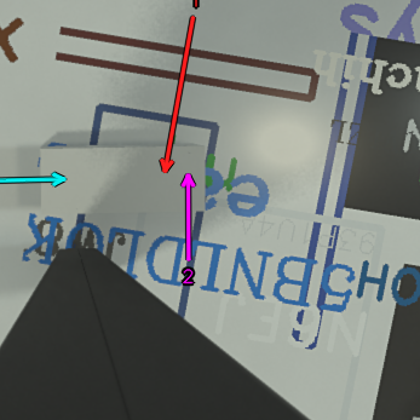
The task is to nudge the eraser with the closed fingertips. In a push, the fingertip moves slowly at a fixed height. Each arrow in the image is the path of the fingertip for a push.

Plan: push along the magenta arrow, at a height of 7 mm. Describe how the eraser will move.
It slides, and turns counterclockwise by about 30° (seen from above).
